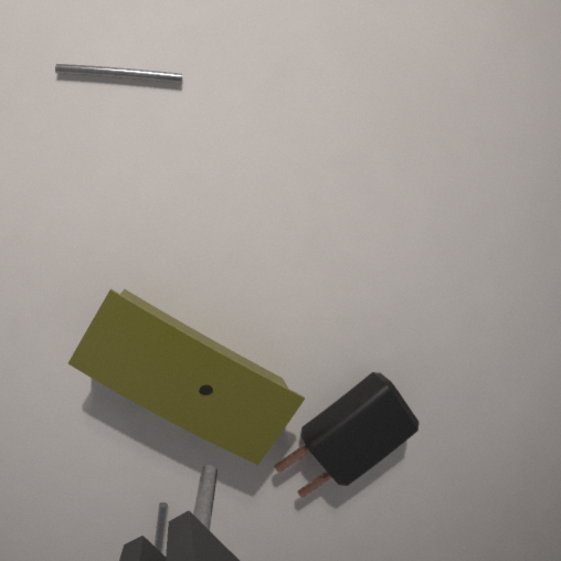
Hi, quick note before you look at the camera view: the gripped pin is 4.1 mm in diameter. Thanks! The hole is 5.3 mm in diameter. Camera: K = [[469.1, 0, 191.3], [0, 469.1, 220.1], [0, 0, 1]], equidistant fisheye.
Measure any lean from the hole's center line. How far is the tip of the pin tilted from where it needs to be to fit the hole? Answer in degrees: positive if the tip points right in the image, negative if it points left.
+8.1°
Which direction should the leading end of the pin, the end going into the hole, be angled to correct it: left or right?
left
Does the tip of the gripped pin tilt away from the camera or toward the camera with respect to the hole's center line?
toward
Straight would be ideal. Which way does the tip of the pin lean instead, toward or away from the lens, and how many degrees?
Toward the lens, 4.9°
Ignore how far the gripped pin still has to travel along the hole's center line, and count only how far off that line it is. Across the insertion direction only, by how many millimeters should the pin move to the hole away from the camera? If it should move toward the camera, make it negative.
+2 mm
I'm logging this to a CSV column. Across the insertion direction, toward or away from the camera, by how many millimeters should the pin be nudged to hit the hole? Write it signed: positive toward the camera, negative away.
-2
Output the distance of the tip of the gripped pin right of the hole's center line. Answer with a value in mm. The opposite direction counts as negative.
-1
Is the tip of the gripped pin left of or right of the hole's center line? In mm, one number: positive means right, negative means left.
-1
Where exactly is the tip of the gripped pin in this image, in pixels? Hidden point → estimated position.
[209, 471]
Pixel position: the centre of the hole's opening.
[206, 391]
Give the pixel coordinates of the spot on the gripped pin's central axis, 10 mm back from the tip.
[205, 495]
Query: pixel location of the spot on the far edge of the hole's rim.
[206, 397]
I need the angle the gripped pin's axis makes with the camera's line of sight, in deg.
37.3
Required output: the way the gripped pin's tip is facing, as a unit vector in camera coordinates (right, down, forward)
[0.12, -0.11, 0.99]
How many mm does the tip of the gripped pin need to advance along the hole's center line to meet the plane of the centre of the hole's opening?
61 mm
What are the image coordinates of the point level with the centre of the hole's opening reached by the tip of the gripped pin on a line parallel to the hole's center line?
[201, 385]
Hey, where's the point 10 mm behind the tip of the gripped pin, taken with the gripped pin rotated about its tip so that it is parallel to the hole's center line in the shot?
[211, 492]
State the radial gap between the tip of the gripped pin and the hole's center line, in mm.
3
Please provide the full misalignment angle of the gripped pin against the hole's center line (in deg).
9.5
